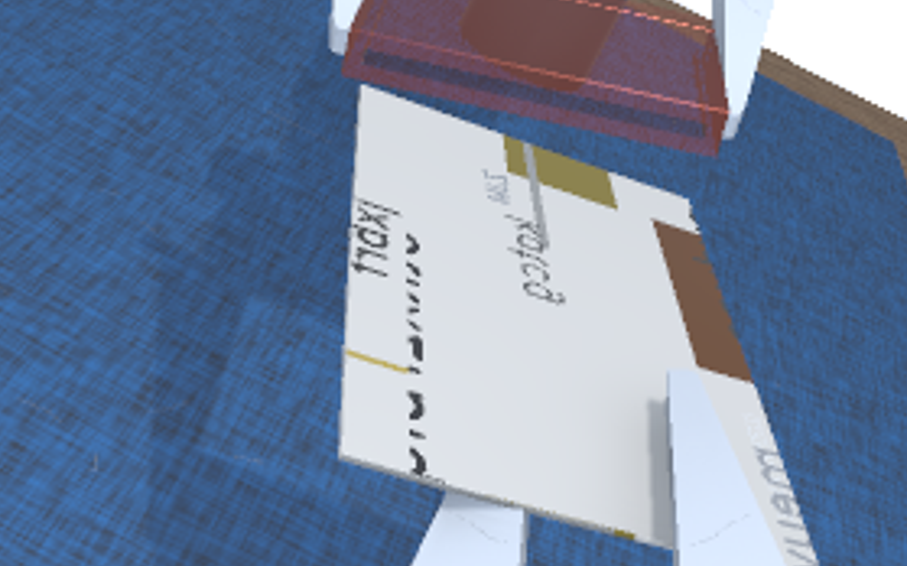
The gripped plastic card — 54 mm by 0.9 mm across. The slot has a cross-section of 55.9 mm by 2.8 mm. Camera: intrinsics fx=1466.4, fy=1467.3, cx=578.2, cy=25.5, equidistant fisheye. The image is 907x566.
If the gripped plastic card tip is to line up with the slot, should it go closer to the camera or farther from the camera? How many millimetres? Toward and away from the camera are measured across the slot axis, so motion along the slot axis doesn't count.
2.9 mm closer

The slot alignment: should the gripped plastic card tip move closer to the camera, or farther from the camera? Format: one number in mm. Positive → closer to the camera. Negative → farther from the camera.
+2.9

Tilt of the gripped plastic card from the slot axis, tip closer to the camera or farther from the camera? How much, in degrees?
1° closer

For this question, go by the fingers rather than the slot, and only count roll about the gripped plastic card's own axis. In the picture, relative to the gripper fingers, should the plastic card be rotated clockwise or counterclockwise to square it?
It should be rotated counterclockwise.

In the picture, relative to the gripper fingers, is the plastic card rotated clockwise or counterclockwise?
It's rotated clockwise.

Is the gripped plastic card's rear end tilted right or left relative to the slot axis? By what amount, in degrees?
7° right

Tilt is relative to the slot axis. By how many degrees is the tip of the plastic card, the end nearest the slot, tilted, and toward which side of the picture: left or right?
7° to the left

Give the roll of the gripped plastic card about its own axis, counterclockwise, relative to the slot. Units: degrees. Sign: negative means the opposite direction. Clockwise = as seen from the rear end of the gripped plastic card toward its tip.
-11

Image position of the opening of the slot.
(534,94)

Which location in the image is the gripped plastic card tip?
(527,145)

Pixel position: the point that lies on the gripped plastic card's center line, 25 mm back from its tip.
(542,228)

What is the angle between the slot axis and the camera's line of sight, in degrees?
23

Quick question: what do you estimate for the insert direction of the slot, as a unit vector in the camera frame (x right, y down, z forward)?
[0.02, -0.35, 0.94]

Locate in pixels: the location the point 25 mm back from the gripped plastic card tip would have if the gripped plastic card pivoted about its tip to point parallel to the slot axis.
(518,224)

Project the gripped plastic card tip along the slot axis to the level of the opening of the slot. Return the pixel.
(531,111)
